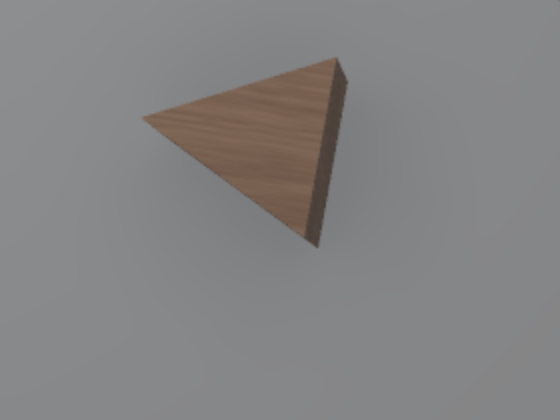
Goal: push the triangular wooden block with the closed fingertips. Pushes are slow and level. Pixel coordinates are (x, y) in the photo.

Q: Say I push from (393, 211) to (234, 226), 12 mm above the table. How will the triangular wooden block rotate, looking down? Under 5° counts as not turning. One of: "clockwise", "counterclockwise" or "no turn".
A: clockwise

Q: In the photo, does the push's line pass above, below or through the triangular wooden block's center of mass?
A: Below it

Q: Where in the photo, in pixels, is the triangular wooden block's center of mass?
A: (269, 146)

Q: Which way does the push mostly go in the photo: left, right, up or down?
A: left
